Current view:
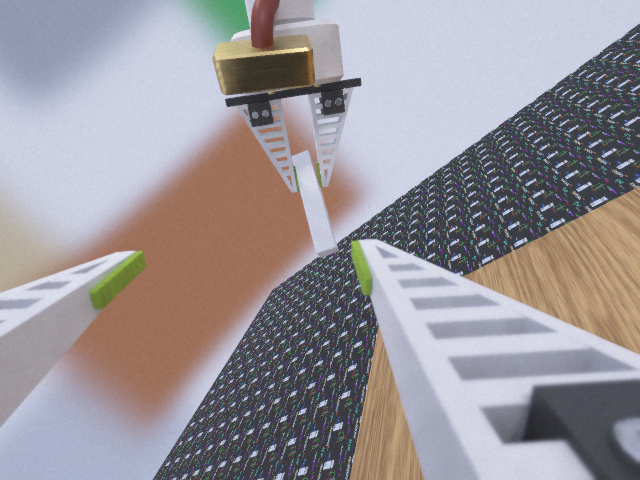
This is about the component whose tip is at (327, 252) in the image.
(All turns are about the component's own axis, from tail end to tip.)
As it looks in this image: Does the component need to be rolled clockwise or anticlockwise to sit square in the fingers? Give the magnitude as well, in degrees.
15° clockwise
